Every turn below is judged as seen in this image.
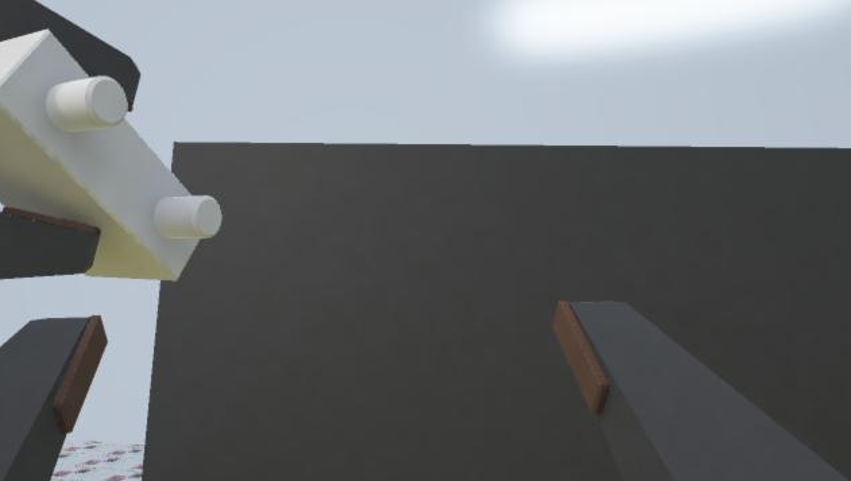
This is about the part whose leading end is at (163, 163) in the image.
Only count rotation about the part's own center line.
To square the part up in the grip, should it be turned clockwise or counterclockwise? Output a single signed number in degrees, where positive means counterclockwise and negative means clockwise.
29.2

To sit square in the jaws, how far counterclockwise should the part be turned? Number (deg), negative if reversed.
29.2
